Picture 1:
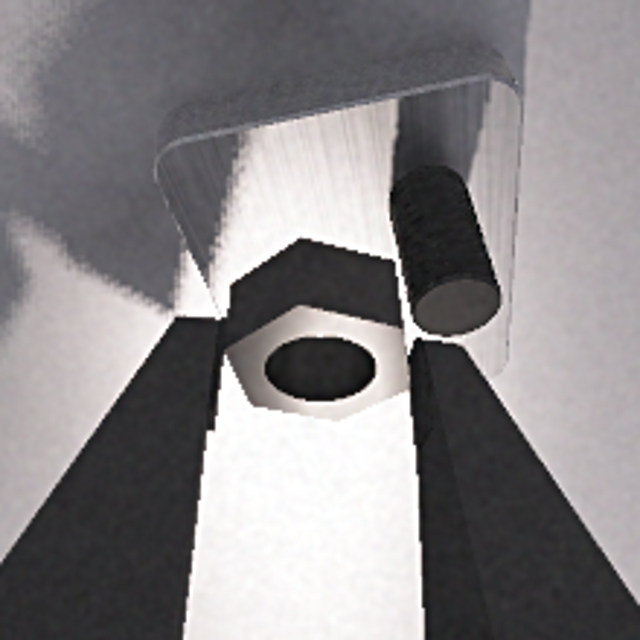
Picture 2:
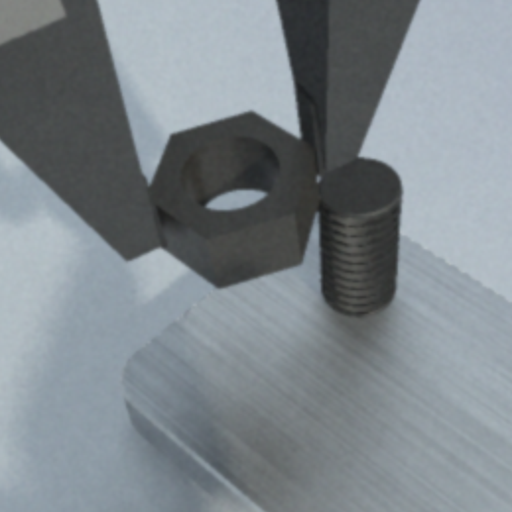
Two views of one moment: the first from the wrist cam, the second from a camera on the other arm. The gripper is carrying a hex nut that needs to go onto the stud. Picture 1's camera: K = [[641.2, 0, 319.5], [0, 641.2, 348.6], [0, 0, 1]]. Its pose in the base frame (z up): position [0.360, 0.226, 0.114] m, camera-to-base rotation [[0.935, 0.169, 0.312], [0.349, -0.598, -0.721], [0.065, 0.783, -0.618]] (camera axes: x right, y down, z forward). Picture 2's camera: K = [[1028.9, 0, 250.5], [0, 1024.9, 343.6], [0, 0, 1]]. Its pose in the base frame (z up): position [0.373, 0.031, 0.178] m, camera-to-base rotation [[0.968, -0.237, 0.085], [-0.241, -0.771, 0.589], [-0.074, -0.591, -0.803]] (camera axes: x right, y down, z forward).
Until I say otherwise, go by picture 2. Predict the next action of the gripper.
Swing the hex nut's rear end 3° right and 2° farther from the camera, pivoting on its leading end. Shift the hex nut 22 mm right and 9 mm farther from the camera. Then guide it straight on.

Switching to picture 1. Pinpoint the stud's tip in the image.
(456, 309)

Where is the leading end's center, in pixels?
(320, 302)

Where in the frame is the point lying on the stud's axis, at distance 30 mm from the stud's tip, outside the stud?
(498, 469)

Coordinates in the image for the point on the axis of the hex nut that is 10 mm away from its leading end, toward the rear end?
(320, 351)

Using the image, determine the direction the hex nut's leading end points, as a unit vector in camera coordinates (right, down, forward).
[0.00, -0.79, 0.62]

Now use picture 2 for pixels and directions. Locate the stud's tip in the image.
(360, 184)

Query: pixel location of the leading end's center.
(241, 225)

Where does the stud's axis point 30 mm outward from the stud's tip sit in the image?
(362, 50)

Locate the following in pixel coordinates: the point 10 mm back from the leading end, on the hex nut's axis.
(233, 186)

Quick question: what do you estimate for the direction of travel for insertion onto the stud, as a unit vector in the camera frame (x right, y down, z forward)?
[0.07, 0.59, 0.80]

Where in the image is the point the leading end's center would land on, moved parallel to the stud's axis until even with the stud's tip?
(241, 228)

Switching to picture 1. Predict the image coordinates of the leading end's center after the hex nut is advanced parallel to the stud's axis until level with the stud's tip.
(320, 298)

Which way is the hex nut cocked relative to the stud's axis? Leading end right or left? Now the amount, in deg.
Right, 4°

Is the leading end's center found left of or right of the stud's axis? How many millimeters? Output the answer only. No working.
Left, 22 mm

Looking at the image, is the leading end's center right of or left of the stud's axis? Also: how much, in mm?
Left, 22 mm
